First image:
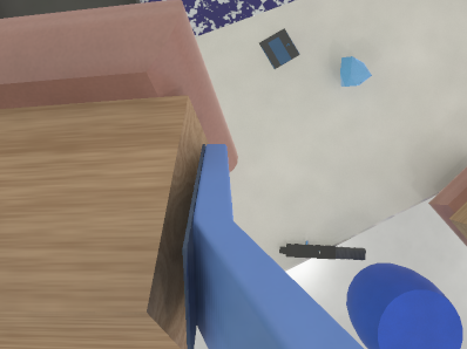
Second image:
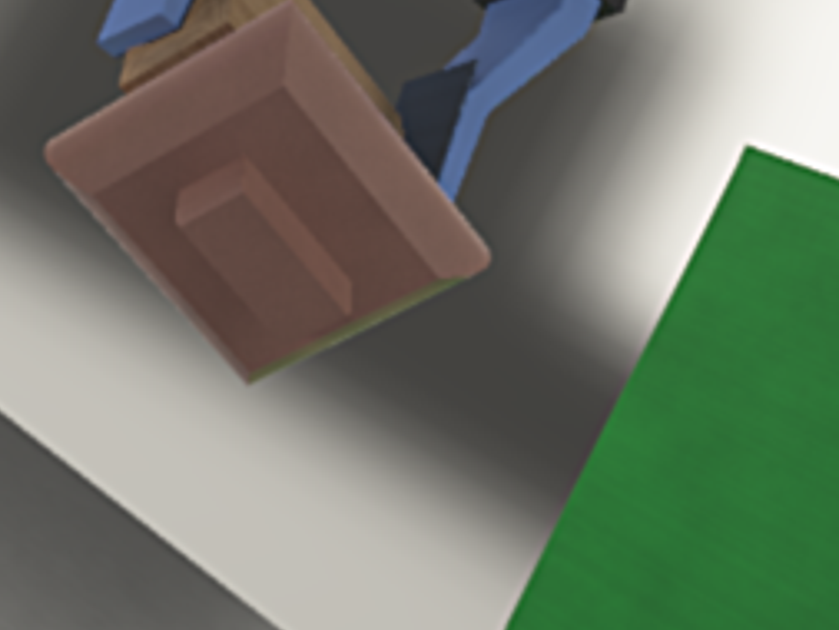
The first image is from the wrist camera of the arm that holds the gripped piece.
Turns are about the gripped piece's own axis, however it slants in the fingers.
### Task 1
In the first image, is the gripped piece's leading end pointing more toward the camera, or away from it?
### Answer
Away
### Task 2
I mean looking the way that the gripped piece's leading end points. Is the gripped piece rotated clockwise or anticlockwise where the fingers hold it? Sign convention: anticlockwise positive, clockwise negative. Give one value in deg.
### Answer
11
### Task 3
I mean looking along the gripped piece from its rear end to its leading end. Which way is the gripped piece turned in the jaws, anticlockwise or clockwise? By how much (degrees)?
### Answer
Anticlockwise, 11 degrees
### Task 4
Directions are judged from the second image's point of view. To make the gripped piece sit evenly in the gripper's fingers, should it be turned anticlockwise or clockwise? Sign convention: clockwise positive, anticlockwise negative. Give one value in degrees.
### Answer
-11
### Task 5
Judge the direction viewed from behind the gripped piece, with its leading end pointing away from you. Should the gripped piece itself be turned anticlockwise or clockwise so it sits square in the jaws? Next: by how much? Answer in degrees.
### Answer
Clockwise, 11 degrees
